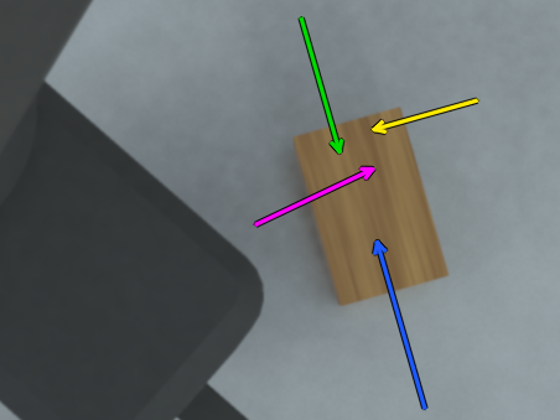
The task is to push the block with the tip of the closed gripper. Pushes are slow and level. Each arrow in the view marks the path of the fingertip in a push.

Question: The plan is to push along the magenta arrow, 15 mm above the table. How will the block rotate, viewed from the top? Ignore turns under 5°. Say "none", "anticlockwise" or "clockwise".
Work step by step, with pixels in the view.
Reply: The push goes from [256, 224] to [372, 169].
In the view, it goes mostly right.
The center of mass is at [367, 209].
The push's line passes above the center of mass.
Pushing right, above the center of mass, turns it clockwise.
Answer: clockwise
